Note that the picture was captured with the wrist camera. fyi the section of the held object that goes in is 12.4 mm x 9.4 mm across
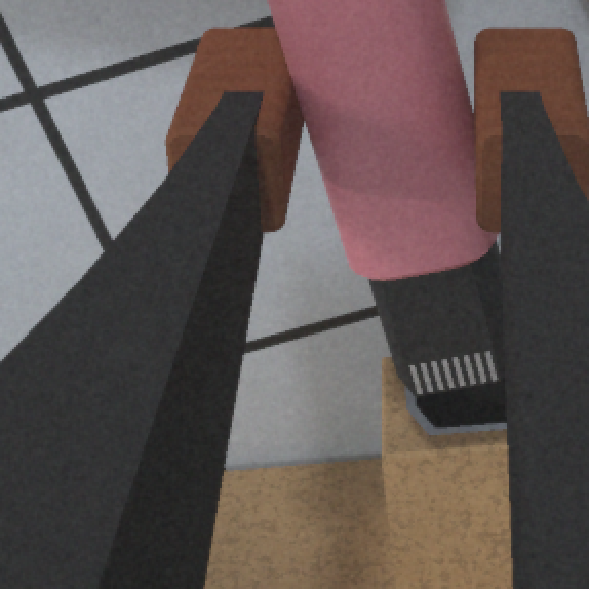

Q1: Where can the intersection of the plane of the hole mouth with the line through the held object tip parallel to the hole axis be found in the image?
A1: [466, 452]
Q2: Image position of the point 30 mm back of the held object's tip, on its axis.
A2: [386, 101]
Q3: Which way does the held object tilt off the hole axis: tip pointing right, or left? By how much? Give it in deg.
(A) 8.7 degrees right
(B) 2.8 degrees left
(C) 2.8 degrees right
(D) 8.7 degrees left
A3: A
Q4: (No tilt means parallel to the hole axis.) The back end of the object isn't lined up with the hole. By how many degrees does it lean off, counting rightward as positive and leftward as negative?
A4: -8.7°
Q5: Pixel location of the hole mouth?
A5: [475, 396]
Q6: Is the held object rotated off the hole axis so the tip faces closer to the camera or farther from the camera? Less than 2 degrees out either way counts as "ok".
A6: ok
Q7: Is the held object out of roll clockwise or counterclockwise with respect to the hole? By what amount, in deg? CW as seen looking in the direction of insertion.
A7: clockwise, 2.4 degrees
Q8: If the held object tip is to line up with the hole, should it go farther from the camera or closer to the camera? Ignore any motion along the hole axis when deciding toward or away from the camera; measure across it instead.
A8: farther
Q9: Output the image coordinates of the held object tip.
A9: [458, 361]
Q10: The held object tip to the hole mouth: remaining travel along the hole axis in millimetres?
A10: 12 mm
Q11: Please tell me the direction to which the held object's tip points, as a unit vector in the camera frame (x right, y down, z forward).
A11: [0.22, 0.86, 0.46]
